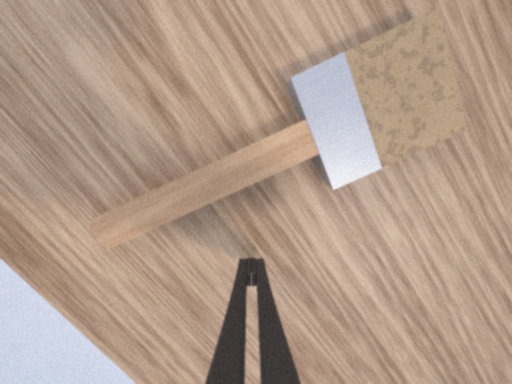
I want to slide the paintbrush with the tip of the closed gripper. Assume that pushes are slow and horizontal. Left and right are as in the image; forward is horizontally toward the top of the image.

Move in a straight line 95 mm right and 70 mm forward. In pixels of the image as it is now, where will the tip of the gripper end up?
[434, 139]

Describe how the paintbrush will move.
It slides along with almost no turn.

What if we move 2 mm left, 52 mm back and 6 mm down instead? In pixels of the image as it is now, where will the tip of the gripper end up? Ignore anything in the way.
[248, 329]

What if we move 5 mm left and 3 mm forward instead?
[242, 258]
